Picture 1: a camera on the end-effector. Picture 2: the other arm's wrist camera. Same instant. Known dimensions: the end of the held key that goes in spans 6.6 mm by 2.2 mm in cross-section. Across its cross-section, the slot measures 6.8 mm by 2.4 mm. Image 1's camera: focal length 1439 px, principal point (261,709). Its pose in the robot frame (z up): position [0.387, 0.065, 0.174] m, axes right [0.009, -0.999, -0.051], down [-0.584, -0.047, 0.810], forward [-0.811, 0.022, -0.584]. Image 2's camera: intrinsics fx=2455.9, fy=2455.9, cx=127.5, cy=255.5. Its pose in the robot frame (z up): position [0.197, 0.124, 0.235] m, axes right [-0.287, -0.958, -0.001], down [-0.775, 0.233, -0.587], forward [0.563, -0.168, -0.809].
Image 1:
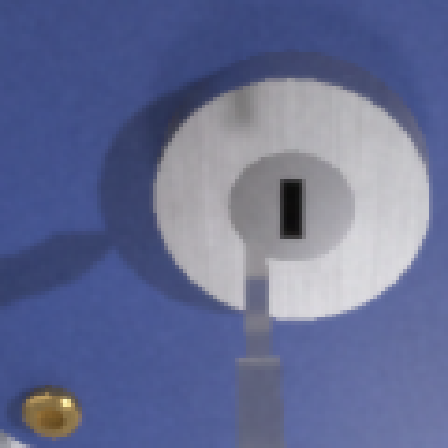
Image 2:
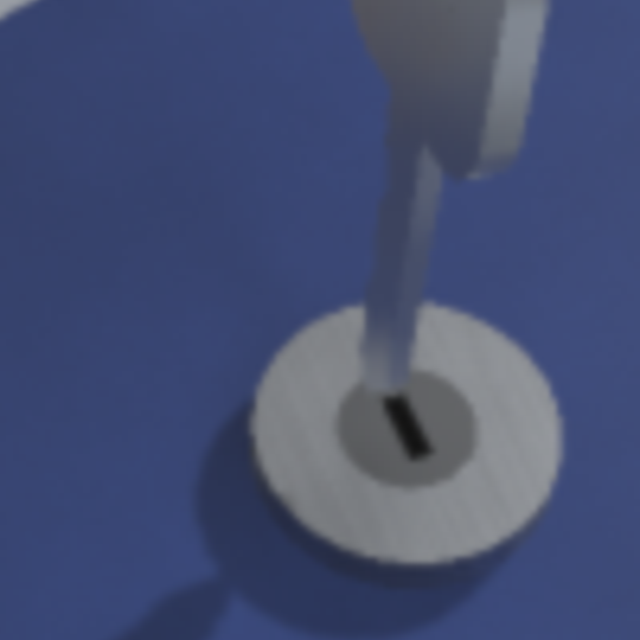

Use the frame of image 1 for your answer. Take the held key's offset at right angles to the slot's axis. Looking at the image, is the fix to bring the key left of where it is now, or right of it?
The fix is to bring it right.
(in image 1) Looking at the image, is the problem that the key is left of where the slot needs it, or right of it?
It's left of it.
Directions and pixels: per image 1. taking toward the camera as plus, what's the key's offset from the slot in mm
+0.6 mm
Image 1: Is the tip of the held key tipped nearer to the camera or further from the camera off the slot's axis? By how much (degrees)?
Further, 7°
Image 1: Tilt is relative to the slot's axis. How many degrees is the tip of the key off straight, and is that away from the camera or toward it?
7°, away from the camera
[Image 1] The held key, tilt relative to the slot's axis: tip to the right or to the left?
Left
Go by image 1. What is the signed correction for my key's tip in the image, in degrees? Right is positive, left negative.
3°
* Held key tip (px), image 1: (255,248)
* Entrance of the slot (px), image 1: (291,208)
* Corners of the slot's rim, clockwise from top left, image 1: (279,178), (303,178), (304,238), (280,237)
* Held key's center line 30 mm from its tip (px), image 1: (260,438)
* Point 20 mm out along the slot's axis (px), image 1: (283,342)
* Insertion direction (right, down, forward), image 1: [0.05, -0.81, 0.58]
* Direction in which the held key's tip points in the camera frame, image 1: [-0.02, -0.73, 0.68]
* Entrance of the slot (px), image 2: (407,427)
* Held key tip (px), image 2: (377,382)
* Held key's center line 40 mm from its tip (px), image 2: (431,30)
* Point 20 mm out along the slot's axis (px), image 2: (429,298)
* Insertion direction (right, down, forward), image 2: [0.00, 0.59, 0.81]
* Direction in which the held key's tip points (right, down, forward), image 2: [-0.03, 0.69, 0.72]
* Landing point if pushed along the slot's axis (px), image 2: (370,428)
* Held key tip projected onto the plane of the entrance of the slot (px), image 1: (259,200)
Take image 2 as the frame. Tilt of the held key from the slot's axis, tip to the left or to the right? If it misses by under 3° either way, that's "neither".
neither
